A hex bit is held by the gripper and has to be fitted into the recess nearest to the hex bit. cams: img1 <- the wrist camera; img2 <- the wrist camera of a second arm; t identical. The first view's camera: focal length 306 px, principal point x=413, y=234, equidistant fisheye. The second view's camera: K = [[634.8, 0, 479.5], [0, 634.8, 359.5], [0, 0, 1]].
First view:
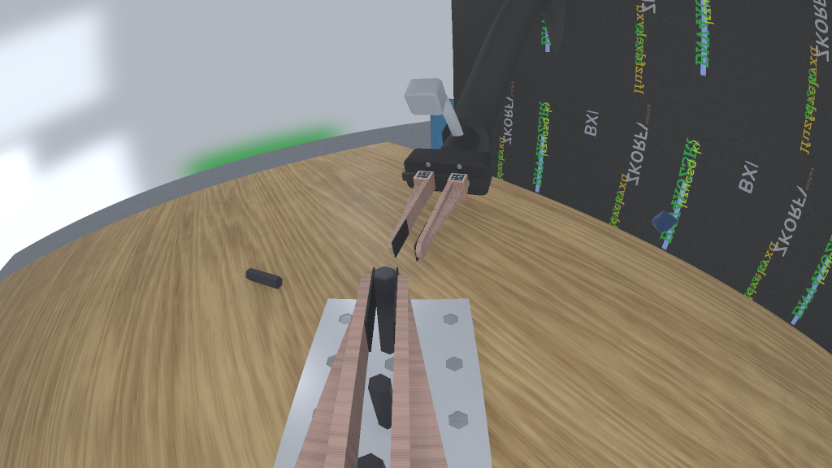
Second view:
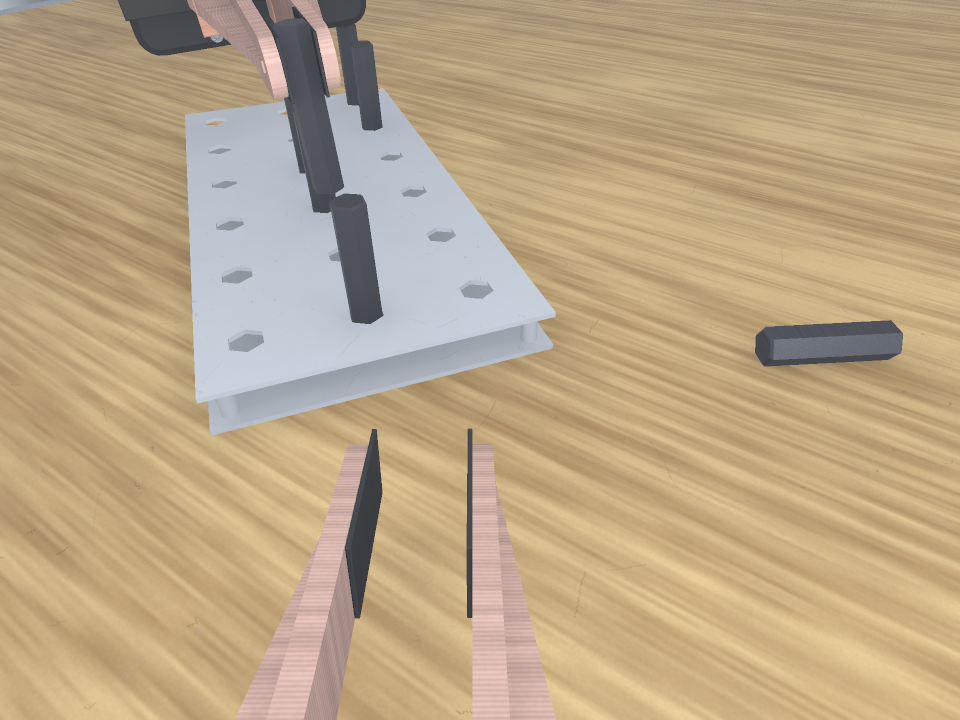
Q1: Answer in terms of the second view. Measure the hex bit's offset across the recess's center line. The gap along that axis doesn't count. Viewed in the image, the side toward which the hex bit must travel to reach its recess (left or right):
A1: Right
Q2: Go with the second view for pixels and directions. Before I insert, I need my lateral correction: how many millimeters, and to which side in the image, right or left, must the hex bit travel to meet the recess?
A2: 1 mm, right
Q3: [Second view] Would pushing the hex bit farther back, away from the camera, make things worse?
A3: Yes
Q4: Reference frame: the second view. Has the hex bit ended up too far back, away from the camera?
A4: Yes
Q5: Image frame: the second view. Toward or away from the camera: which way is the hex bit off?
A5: Away from the camera
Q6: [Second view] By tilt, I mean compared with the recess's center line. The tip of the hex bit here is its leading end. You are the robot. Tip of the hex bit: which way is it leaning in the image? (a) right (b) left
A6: a
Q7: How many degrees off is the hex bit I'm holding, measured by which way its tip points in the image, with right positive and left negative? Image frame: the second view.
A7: 3°
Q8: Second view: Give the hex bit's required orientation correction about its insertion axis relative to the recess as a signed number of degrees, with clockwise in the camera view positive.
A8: 7°
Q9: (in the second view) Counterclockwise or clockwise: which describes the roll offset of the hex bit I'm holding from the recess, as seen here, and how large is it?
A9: Counterclockwise, 7°.
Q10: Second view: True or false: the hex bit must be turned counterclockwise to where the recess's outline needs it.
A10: False
